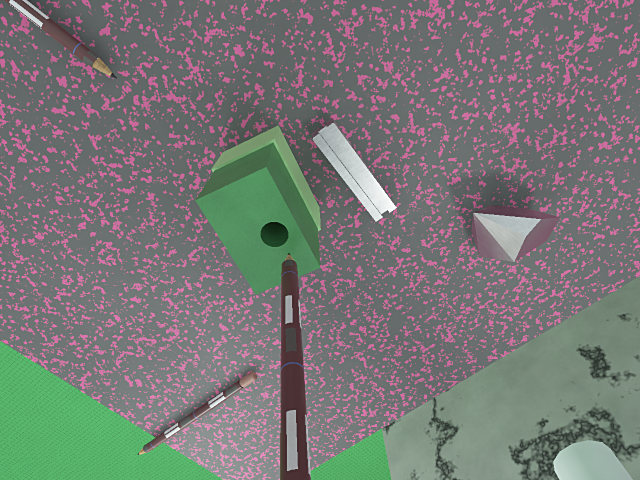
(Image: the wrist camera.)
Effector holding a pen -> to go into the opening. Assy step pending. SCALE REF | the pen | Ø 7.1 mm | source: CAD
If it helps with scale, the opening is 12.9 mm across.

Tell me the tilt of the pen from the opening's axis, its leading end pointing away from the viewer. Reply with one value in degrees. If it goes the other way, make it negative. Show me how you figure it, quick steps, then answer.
If it were straight, the pen would be seen about 29° from end-on
It's seen about 28° from end-on
Its rear end leans 29 - 28 = 1° toward the viewer, so its leading end points away from the viewer
Answer: +1
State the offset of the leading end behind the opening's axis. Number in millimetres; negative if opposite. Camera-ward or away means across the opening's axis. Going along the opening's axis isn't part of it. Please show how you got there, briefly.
Leading end at (289, 253), opening at (274, 234)
Gap along the axis ≈ 0.2 mm
Pushed straight in, it lands at (289, 253)
Its miss has a component of 17.2 px away from the viewer
Scale that way ≈ 1.93 px/mm
Offset = 17.2 / 1.93 = 8.9 mm
Answer: +8.9
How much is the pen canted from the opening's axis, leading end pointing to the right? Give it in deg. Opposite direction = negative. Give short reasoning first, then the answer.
Leading end at (289, 253)
50 mm back along its center line: (290, 319)
If it were straight, that would be at (284, 320)
The difference has a component of 6.7 px to the right
At about 2.8 px/mm, that's 6.7 / 2.8 = 2.4 mm
Its rear end leans asin(2.4 / 50) = 3° that way, so its leading end points to the left
Answer: -3
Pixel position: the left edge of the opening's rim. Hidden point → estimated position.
(260, 233)
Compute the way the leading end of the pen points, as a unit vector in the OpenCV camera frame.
[-0.08, -0.44, 0.89]
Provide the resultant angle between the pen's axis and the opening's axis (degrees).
3
